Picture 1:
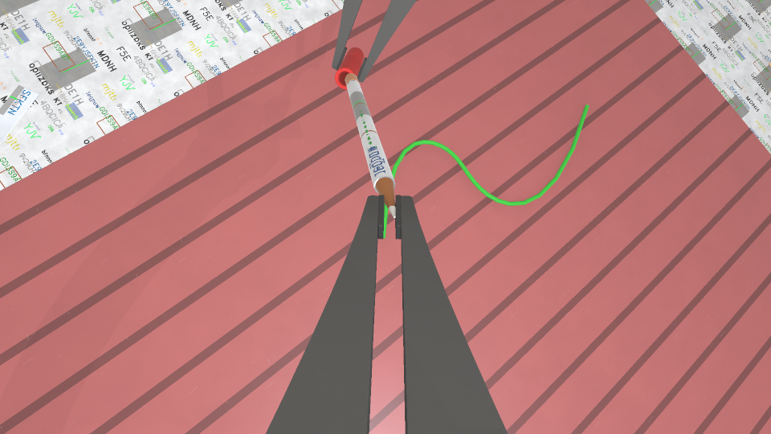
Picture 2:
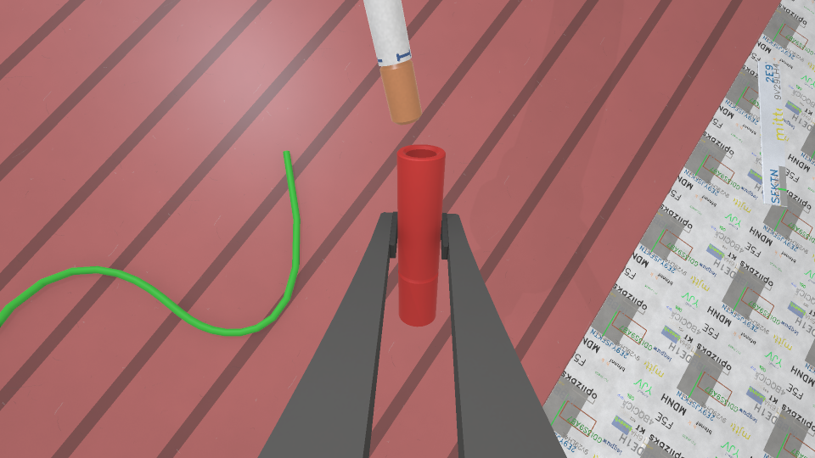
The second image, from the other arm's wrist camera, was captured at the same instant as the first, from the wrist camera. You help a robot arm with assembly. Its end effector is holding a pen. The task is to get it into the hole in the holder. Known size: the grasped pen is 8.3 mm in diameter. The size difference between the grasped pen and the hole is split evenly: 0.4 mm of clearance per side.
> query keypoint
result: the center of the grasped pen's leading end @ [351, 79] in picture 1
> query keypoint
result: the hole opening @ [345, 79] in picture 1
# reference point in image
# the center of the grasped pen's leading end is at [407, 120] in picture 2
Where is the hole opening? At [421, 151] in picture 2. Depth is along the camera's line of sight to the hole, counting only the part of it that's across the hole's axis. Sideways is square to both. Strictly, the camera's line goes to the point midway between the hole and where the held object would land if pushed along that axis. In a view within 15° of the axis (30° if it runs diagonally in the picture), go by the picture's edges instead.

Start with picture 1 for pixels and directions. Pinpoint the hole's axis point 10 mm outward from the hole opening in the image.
[343, 83]

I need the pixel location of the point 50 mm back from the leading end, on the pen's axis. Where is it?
[360, 107]

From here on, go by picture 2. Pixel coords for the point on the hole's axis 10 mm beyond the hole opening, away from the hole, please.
[422, 116]

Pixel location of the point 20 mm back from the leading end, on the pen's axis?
[390, 38]

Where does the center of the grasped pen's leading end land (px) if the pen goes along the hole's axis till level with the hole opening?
[407, 156]

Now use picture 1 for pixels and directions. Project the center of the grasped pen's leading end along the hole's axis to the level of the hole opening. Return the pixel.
[352, 74]

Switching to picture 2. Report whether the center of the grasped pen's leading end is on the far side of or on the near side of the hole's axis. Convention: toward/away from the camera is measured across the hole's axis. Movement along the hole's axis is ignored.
Near side

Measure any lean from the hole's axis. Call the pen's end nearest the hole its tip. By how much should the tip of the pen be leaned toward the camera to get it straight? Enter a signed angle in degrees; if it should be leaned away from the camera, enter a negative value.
4.0°

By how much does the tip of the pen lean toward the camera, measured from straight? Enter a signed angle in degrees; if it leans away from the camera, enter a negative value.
-4.0°

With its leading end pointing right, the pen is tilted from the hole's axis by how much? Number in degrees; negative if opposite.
12.1

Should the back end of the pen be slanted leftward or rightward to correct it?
It should be slanted rightward.

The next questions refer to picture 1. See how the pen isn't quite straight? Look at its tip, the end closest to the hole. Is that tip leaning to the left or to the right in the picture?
Left

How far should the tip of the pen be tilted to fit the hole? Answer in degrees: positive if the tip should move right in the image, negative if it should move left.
+11.8°

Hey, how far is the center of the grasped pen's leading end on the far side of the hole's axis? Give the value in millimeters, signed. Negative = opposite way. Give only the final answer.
-5

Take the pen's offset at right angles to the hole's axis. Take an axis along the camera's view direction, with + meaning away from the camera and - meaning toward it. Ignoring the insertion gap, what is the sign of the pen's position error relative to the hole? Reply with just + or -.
-
